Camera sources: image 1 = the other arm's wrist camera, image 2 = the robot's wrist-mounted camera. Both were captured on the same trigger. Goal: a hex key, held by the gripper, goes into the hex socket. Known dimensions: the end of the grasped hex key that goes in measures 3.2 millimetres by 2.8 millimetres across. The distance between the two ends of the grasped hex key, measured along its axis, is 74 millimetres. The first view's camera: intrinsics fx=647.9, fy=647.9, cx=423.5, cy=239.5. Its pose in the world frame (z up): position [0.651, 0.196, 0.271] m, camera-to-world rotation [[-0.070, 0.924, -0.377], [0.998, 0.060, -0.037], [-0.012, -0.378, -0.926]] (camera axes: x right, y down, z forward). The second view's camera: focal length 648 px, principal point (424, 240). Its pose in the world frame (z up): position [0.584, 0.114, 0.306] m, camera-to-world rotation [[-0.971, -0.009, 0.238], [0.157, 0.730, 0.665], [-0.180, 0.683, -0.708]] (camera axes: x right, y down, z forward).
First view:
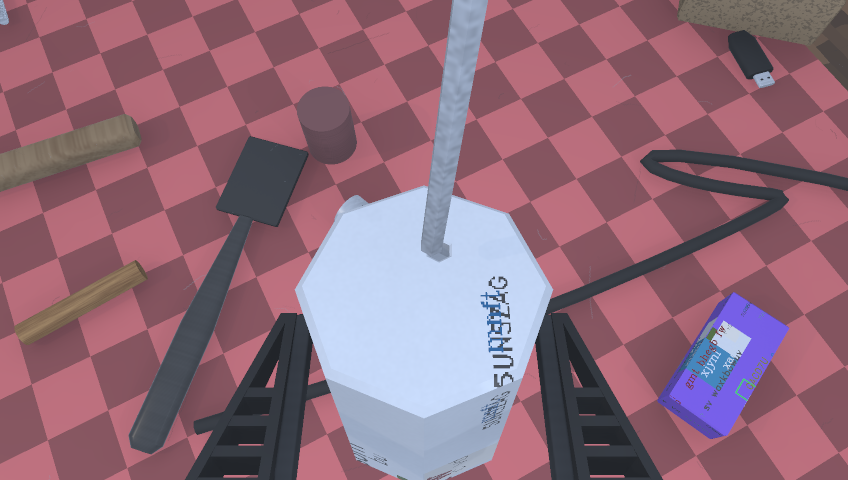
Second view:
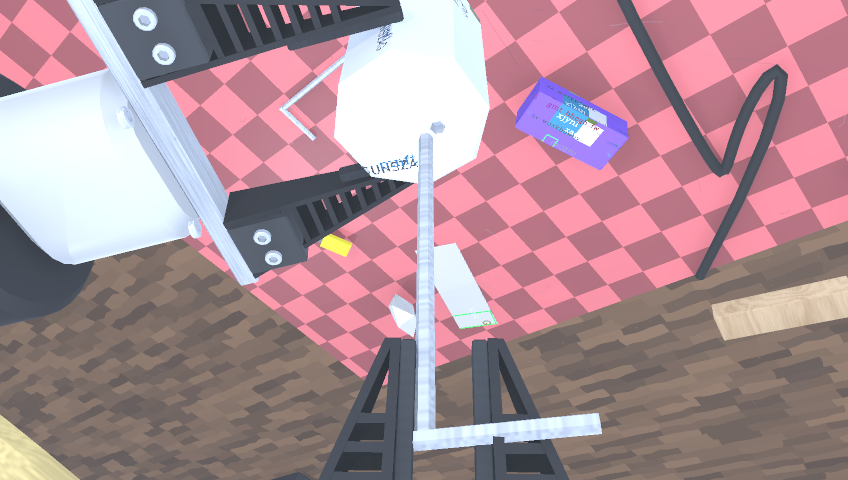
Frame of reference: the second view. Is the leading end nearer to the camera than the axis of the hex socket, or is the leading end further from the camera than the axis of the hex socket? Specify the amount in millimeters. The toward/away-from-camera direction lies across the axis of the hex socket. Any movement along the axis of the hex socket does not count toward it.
Nearer, 0.6 mm
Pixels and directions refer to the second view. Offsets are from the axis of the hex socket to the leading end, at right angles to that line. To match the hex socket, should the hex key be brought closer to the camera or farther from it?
Farther
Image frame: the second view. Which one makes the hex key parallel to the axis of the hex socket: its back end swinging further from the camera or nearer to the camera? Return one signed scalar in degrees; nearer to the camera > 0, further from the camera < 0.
+4.0
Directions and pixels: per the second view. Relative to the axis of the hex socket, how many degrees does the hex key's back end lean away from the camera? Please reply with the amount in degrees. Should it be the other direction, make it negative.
+4.0
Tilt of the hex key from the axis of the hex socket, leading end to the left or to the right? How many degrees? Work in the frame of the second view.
Left, 0.8°
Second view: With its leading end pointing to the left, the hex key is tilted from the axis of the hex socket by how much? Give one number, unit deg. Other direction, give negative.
+0.8
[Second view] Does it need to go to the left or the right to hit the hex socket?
right
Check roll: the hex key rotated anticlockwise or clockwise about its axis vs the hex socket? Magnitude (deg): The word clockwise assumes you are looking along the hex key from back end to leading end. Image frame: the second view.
Clockwise, 1.1°
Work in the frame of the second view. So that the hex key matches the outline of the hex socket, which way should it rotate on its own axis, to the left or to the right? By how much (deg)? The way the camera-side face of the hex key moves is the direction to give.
Left, 1.1°
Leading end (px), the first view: (431, 246)
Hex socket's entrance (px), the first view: (439, 249)
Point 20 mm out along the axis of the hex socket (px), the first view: (442, 164)
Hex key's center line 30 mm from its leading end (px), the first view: (455, 90)
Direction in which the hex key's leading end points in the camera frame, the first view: [-0.07, 0.52, 0.85]
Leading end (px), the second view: (425, 137)
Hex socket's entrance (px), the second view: (437, 128)
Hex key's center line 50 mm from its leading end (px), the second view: (425, 319)
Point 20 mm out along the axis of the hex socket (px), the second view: (437, 181)
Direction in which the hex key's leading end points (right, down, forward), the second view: [0.00, -0.73, 0.69]
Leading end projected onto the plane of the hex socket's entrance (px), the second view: (426, 125)
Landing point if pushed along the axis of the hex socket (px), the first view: (430, 264)
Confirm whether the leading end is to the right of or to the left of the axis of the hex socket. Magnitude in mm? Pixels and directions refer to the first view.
Left, 1.1 mm
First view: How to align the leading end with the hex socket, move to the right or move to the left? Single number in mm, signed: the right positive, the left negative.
+1.1
